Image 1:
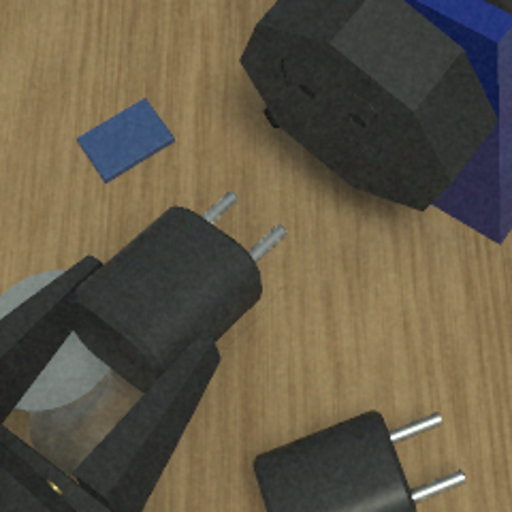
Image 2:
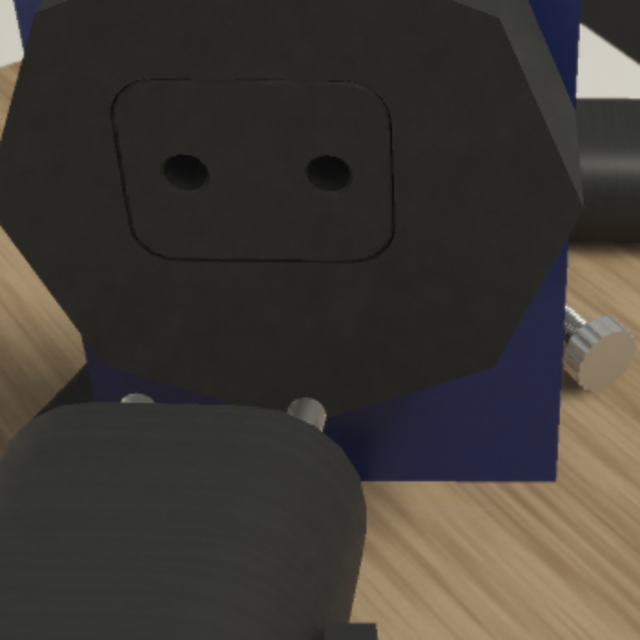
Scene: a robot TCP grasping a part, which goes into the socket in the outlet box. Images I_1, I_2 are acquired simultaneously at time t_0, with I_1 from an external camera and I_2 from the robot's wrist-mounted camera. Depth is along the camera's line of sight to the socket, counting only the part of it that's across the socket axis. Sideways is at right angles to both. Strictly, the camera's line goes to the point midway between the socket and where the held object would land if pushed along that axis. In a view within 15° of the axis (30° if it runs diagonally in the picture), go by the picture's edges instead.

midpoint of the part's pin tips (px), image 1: (257, 213)
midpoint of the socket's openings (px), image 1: (331, 106)
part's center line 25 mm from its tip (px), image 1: (198, 267)
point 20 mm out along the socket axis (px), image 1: (291, 154)
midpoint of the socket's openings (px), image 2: (256, 175)
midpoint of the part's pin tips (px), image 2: (223, 409)
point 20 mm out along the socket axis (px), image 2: (233, 266)
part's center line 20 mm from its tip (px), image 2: (179, 517)
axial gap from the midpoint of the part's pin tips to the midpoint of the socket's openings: 38.6 mm
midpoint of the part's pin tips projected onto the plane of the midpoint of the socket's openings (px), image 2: (268, 212)
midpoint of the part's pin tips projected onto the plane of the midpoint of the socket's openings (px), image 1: (336, 118)
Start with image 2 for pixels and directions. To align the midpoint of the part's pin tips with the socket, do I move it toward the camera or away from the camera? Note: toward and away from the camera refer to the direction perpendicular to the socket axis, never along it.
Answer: toward
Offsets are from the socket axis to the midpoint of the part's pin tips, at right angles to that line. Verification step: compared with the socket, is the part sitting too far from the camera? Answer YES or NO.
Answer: YES
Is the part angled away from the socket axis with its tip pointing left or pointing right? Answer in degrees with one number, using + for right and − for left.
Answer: 5.4
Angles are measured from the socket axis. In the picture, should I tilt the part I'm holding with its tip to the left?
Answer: Yes
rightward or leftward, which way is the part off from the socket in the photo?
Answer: rightward
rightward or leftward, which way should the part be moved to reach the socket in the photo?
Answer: leftward
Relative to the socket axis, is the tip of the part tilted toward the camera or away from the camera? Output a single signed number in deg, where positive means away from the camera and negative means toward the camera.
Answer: 10.3
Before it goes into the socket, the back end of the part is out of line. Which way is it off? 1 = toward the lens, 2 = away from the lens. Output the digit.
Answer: 1
